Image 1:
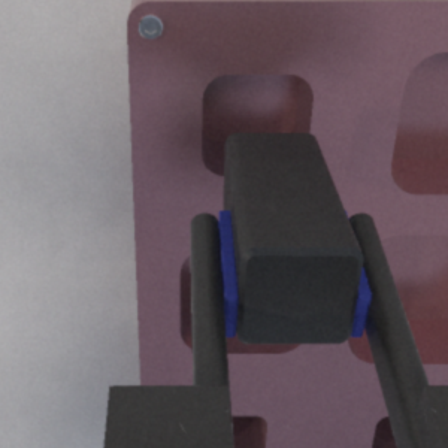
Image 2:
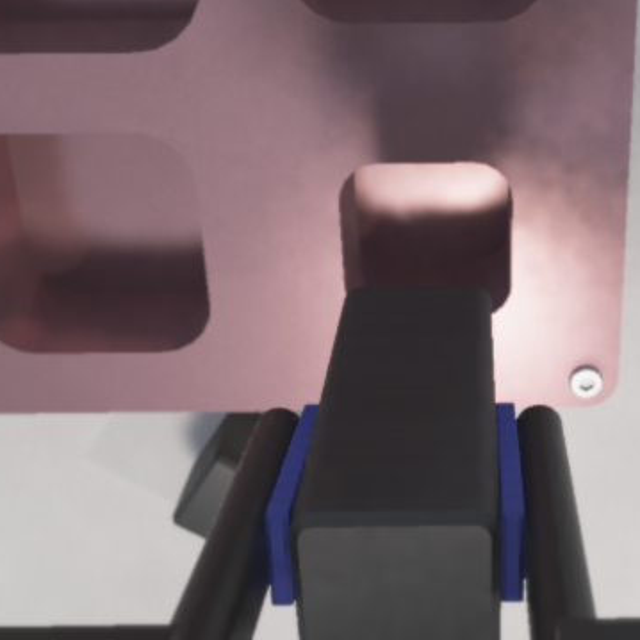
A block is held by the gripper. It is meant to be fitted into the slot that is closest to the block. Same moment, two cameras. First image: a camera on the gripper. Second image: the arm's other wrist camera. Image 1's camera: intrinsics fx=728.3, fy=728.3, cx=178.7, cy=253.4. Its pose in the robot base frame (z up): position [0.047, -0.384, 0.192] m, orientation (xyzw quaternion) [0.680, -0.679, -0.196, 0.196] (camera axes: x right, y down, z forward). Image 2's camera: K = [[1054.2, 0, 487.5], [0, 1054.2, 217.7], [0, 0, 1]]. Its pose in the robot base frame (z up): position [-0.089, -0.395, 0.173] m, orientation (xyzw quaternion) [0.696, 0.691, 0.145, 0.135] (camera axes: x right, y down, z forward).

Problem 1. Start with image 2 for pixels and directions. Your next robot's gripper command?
It's lined up and straight, so guide it straight in.
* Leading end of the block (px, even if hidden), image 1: [268, 173]
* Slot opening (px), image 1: [256, 127]
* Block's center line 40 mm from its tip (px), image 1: [293, 279]
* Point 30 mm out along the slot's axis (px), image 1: [268, 182]
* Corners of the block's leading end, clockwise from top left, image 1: [229, 135], [312, 135], [305, 208], [226, 208]
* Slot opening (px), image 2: [427, 244]
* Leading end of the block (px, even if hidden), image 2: [419, 347]
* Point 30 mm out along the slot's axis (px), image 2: [418, 339]
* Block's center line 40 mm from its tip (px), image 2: [401, 557]
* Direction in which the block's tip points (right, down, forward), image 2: [-0.02, -0.39, 0.92]
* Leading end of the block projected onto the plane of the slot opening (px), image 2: [428, 254]
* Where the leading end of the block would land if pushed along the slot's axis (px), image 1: [256, 120]
